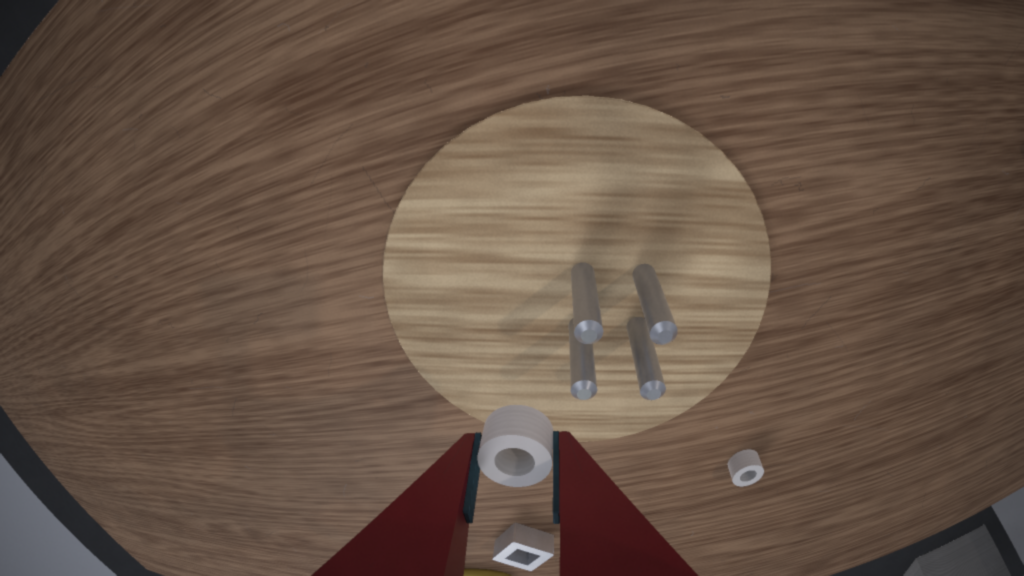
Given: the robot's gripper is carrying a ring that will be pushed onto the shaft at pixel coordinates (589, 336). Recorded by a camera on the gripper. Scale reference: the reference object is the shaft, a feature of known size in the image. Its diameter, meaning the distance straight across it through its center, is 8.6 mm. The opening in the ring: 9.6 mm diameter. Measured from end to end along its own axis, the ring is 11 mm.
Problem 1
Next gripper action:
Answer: Swing the ring's tail end 5° to the far side, pivoting on its leading end. Move the ring 19 mm right and 9 mm to the near side. Then slide it straight on.
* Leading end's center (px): (518, 430)
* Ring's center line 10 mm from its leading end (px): (515, 458)
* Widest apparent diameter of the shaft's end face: 16 px
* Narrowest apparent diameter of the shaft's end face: 13 px
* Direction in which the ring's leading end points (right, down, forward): [0.10, -0.41, 0.91]
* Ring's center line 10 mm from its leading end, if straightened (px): (515, 460)
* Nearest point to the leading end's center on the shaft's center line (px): (595, 406)
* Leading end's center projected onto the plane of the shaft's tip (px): (525, 359)
